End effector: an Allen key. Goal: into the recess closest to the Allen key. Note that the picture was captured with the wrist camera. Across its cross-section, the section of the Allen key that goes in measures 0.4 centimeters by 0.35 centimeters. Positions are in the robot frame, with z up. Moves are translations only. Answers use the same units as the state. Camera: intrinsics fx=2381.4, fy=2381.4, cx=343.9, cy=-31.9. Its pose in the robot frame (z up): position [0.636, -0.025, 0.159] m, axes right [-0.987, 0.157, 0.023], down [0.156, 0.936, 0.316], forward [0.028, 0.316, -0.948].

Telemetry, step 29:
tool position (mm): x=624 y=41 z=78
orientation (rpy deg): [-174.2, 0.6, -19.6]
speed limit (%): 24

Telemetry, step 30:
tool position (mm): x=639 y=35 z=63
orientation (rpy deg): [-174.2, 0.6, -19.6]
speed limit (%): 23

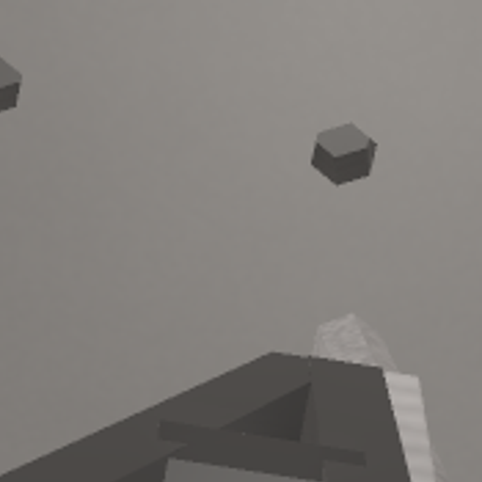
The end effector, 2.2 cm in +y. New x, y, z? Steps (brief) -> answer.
Now at x=639 y=35 z=63
Move by x=0 y=22 z=0
x: 639 + 0 = 639
y: 35 + 22 = 57
z: 63 + 0 = 63
Final answer: x=639 y=57 z=63
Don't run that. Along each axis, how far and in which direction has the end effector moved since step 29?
x=15 y=-6 z=-15
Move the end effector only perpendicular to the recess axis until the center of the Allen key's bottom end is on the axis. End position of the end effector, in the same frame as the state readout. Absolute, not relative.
x=639 y=36 z=63
